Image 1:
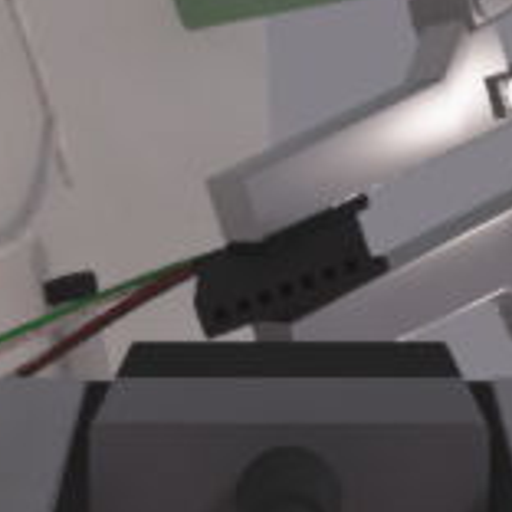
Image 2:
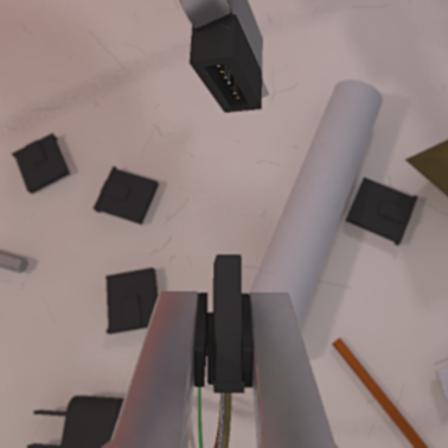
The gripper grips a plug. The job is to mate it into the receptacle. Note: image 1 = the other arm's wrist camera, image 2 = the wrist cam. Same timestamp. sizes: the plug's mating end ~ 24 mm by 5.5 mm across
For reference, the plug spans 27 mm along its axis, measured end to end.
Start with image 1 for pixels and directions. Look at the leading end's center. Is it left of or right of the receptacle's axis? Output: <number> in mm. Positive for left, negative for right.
0
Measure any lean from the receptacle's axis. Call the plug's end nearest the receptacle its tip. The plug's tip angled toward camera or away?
away
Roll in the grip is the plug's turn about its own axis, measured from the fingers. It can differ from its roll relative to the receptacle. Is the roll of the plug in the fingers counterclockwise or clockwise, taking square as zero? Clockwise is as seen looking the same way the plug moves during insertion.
clockwise
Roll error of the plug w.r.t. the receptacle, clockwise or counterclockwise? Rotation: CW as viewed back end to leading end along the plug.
clockwise
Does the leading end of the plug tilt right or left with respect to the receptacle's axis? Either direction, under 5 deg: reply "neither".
neither
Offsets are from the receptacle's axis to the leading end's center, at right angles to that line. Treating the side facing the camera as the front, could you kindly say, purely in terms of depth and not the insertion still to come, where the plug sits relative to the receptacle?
In front of it
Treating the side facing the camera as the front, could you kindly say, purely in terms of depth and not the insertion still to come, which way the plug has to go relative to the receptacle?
Toward the back
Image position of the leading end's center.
[285, 290]
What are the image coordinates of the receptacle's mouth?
[288, 403]
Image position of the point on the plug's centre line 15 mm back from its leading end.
[281, 264]
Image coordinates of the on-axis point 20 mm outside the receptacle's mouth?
[288, 348]
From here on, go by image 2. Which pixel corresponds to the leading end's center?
[225, 259]
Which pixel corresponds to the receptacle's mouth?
[228, 87]
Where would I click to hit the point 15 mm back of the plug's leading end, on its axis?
[225, 325]
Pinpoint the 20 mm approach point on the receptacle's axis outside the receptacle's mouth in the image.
[225, 157]
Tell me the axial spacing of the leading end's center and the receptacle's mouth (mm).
45 mm
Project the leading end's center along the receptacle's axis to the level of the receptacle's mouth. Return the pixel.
[232, 88]
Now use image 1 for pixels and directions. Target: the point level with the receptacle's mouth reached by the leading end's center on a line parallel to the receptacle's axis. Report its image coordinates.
[284, 392]
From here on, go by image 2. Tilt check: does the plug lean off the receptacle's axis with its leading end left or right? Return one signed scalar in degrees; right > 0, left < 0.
-2.2
